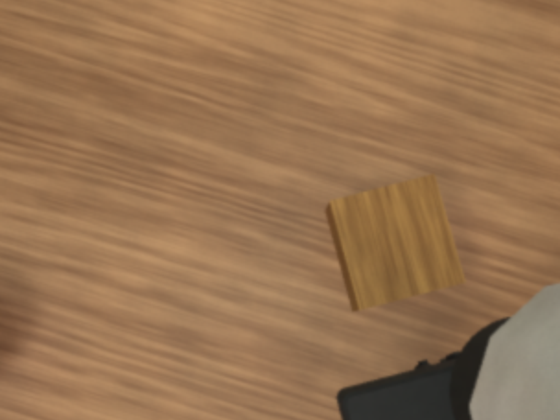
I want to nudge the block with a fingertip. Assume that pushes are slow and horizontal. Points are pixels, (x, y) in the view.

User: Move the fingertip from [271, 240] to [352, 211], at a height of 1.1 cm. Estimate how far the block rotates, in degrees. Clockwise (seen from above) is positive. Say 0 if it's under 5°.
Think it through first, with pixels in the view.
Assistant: In the view, it goes mostly right.
The center of mass is at [392, 245].
The push's line passes above the center of mass.
Pushing right, above the center of mass, turns it clockwise.
Answer: 29
